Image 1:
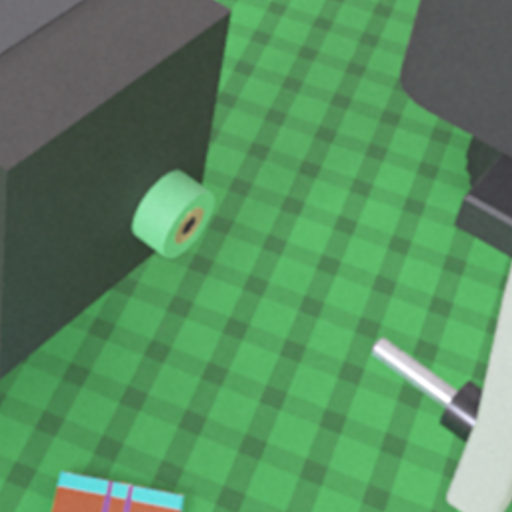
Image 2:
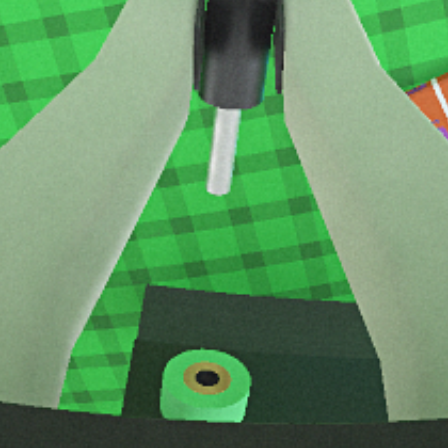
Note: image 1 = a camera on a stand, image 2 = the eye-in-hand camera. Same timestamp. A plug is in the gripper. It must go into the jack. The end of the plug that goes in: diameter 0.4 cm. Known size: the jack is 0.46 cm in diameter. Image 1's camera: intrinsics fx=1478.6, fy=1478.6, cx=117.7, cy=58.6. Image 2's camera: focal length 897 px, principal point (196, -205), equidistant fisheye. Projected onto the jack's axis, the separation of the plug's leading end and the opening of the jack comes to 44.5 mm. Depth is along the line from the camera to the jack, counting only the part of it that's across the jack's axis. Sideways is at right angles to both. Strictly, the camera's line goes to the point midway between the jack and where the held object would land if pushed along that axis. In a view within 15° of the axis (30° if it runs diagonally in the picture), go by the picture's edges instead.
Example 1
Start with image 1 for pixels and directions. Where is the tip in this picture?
(376, 344)
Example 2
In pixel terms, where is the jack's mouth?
(189, 225)
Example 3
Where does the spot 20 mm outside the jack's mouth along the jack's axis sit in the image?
(265, 281)
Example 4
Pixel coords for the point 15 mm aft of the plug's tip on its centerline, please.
(441, 392)
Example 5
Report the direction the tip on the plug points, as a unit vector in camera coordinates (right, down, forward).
[-0.73, -0.50, 0.45]
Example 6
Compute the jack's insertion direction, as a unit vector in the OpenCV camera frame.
[-0.73, -0.50, 0.45]
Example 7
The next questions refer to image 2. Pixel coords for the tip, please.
(217, 190)
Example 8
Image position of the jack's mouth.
(207, 378)
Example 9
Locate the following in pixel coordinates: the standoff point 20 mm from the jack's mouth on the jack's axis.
(219, 302)
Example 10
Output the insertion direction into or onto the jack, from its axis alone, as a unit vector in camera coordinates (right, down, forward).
[-0.10, 0.98, 0.16]
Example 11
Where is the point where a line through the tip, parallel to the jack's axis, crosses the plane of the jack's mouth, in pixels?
(190, 378)
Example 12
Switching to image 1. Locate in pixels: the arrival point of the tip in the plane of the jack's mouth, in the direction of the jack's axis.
(199, 215)
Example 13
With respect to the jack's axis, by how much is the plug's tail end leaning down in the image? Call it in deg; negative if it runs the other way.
0
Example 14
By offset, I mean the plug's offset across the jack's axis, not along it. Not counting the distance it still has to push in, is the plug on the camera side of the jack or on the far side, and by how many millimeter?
On the far side, 1 mm.
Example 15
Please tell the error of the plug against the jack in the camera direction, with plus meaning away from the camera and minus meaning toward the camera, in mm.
+1 mm
